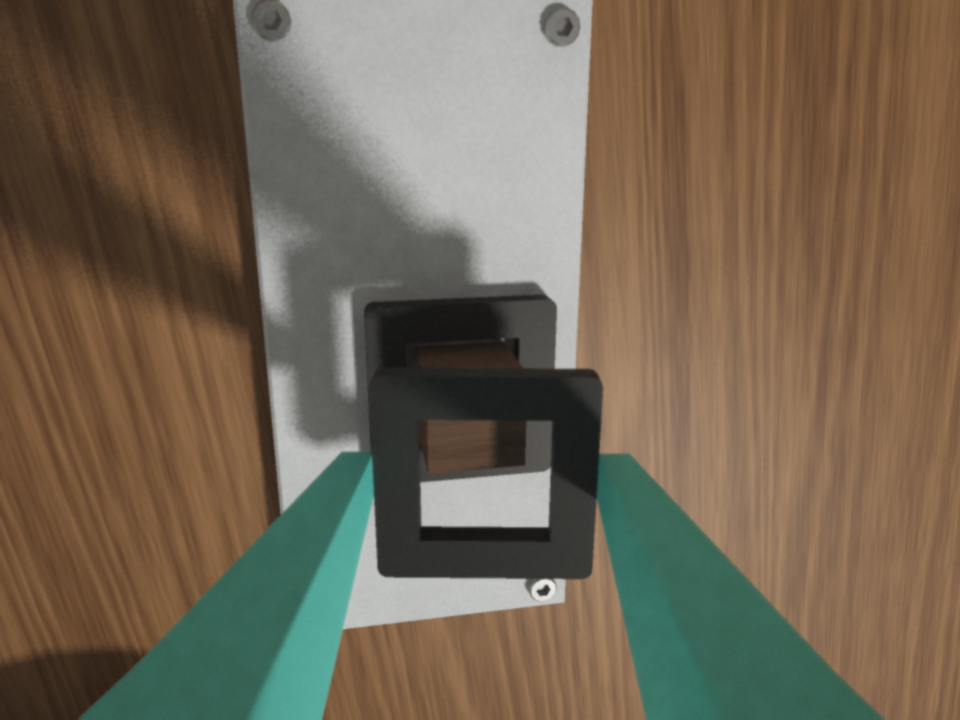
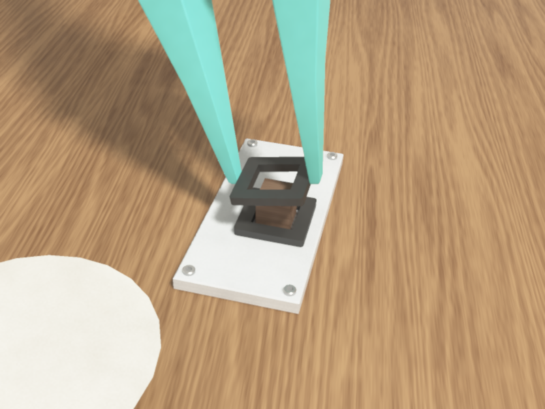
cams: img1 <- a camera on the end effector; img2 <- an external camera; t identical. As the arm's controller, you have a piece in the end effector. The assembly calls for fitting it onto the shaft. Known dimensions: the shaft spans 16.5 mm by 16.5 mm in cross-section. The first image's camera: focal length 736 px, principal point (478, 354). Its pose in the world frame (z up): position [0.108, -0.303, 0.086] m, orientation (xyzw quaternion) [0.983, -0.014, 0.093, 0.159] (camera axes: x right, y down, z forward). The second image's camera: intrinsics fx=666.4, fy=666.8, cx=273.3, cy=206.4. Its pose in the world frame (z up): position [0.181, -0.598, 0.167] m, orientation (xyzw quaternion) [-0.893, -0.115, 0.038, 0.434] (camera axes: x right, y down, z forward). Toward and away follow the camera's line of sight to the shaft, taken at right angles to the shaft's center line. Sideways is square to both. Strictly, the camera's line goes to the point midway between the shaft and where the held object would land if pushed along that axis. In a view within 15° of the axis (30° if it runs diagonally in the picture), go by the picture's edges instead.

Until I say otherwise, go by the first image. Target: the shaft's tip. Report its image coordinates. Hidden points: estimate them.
(477, 424)
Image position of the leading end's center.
(485, 469)
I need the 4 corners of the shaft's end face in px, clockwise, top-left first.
(426, 380), (527, 373), (525, 465), (428, 473)
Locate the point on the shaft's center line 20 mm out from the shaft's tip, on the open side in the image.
(504, 481)
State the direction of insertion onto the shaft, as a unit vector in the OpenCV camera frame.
[-0.19, -0.31, 0.93]
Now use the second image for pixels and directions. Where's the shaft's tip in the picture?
(277, 190)
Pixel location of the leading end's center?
(275, 184)
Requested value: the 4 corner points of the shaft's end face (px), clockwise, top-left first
(264, 177), (298, 183), (290, 204), (256, 197)
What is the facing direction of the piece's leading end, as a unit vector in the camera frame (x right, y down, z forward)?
[0.16, 0.80, 0.57]
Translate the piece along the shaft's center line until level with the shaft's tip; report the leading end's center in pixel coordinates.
(274, 196)
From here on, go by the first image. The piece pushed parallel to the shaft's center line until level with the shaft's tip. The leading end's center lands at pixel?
(477, 450)
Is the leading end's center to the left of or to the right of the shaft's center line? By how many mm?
1.8 mm left
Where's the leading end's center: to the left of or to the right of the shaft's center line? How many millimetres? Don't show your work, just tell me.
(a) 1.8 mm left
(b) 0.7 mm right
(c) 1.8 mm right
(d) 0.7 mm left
a
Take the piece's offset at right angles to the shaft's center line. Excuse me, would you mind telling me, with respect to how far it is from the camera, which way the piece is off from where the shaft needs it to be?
Too far from the camera
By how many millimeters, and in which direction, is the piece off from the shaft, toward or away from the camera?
4.3 mm away from the camera
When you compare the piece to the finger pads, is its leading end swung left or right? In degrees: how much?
0°
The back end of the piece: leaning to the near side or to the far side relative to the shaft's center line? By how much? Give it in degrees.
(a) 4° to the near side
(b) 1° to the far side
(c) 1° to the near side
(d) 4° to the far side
a
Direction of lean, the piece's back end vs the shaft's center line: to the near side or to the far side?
near side
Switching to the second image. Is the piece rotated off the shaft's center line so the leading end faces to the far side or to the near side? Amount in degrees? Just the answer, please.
2° to the near side
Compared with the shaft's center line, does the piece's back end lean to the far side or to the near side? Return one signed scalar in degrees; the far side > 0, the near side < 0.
2
